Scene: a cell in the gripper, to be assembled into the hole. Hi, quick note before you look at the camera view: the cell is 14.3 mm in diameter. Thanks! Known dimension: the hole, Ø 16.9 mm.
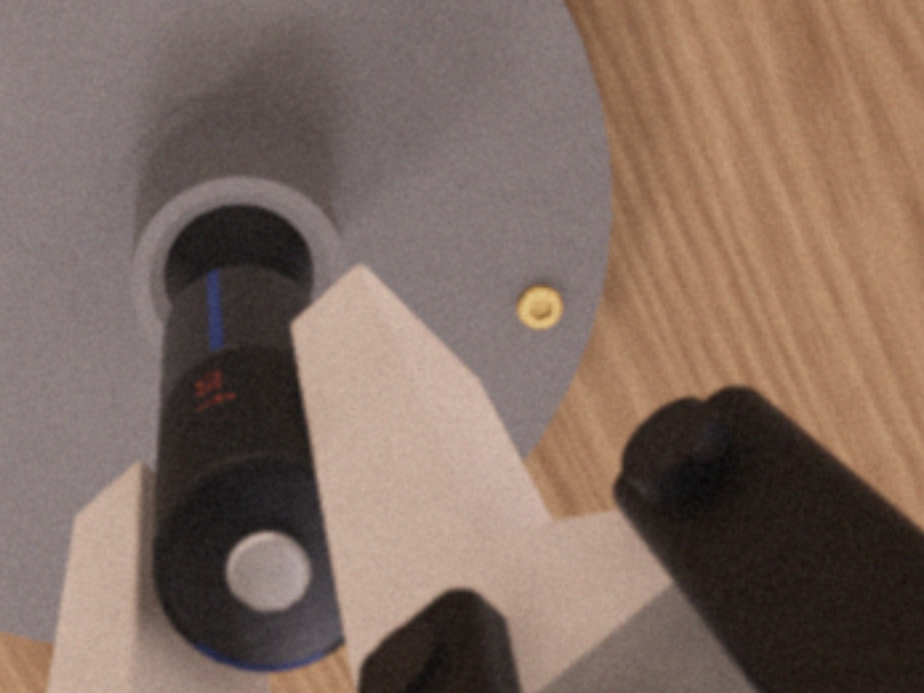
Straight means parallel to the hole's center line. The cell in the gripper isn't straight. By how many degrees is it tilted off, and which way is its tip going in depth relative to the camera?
7°, tip away from the camera
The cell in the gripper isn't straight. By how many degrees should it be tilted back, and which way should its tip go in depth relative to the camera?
7°, tip toward the camera
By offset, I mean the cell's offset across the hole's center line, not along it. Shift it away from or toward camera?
Away
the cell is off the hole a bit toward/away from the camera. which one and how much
toward, 8.9 mm
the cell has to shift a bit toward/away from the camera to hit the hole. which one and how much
away, 8.9 mm
